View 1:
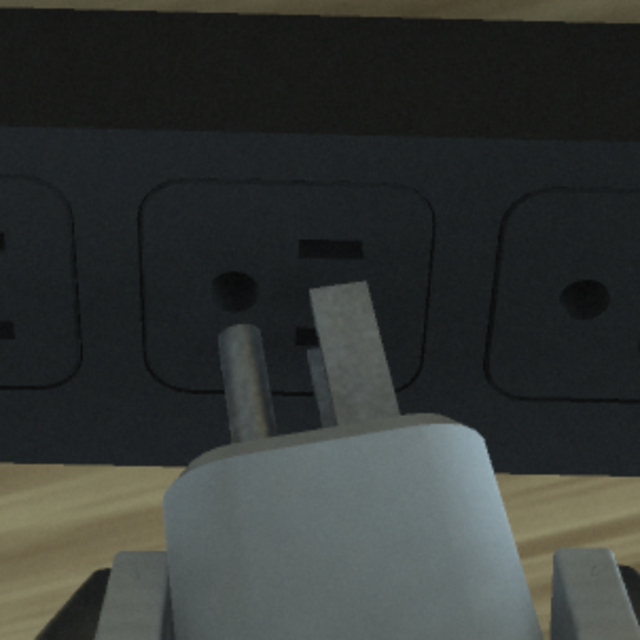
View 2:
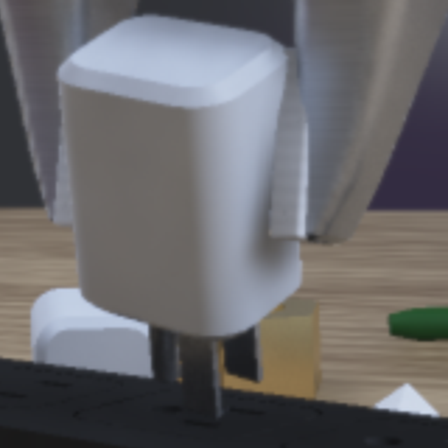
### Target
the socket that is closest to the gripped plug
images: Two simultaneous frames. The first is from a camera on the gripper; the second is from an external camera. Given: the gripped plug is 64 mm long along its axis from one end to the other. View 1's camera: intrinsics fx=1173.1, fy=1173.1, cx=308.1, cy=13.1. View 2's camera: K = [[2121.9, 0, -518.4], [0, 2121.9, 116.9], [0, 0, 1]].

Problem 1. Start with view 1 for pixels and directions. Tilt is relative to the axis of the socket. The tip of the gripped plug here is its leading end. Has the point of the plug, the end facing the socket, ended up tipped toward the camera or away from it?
Toward the camera

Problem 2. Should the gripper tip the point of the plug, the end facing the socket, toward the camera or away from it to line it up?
Away from it

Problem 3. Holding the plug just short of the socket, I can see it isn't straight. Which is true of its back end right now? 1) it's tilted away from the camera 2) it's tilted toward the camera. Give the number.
1

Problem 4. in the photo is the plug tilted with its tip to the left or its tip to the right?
left

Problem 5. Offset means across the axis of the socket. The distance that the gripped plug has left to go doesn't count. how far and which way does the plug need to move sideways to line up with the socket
0.7 mm left

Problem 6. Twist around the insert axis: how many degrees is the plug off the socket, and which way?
2°, counterclockwise

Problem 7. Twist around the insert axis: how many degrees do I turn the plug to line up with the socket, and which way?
2°, clockwise
